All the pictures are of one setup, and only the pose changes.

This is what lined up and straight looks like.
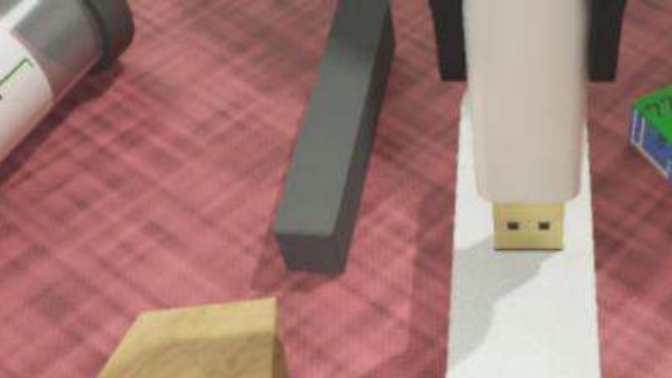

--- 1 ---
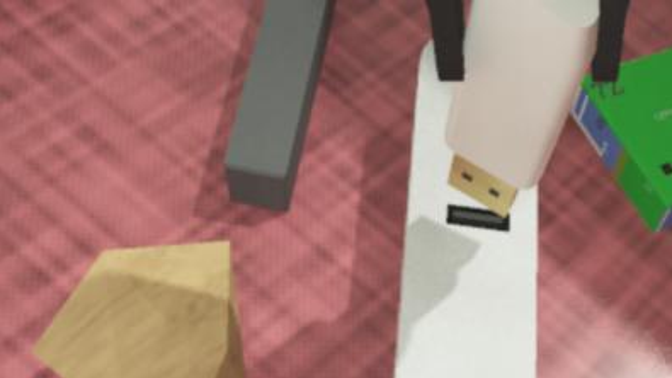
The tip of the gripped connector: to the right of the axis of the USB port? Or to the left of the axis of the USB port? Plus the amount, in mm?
left, 1 mm
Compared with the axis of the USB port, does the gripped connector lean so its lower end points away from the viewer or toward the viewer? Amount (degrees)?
away, 8°

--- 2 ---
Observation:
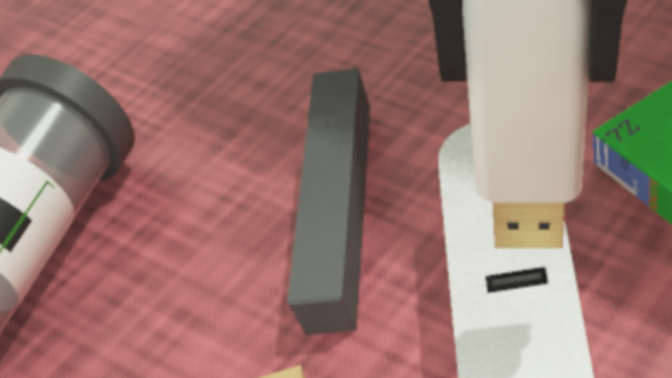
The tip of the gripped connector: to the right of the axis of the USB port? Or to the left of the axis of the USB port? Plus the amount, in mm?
right, 3 mm
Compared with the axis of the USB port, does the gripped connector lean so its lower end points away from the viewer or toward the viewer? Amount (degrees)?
0°

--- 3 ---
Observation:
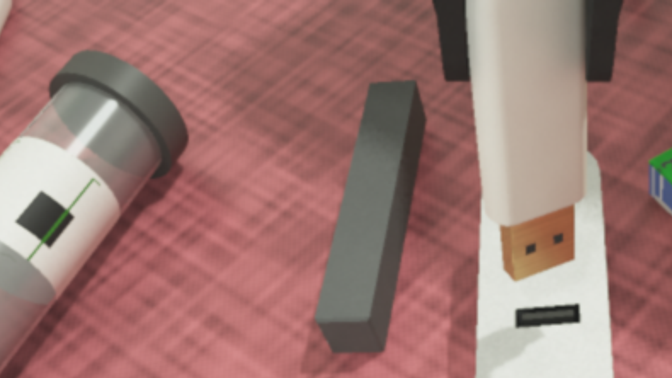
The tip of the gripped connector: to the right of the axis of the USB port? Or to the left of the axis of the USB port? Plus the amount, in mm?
0 mm
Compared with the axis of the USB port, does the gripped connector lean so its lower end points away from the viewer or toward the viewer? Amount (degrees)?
toward, 10°

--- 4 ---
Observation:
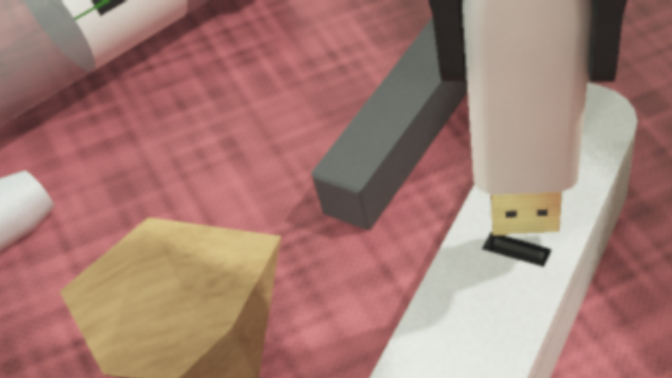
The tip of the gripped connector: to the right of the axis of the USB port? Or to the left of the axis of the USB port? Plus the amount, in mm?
right, 2 mm
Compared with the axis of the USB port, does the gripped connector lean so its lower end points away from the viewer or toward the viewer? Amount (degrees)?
away, 4°

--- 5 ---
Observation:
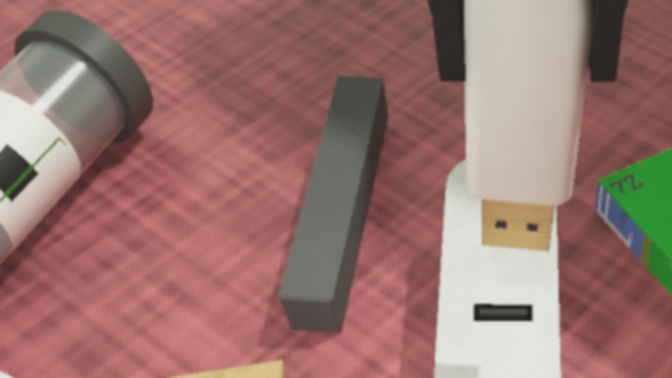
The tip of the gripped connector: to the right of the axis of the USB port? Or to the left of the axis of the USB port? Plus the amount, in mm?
right, 3 mm
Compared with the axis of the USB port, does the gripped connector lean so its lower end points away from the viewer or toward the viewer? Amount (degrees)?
0°

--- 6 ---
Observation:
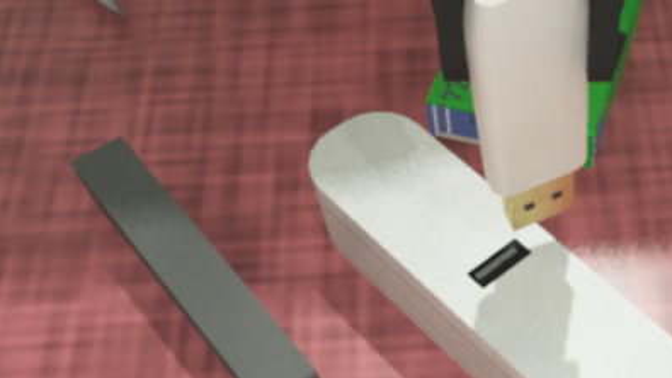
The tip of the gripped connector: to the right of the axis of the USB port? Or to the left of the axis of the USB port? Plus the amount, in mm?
right, 7 mm
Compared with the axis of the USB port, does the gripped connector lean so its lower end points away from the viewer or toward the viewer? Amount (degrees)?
away, 7°

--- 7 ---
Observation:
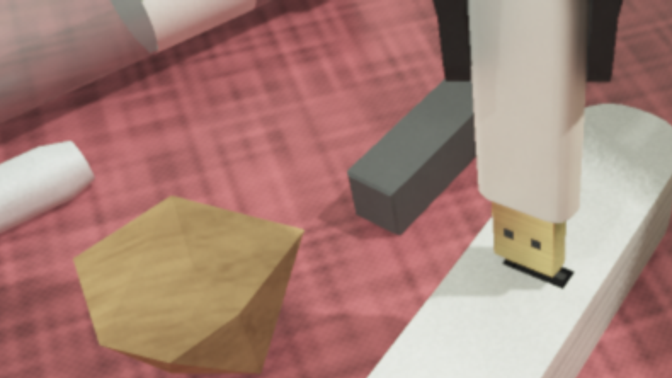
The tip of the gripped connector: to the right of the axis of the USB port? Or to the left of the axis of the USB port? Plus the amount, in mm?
left, 2 mm
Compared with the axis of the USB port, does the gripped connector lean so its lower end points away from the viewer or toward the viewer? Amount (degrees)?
toward, 8°
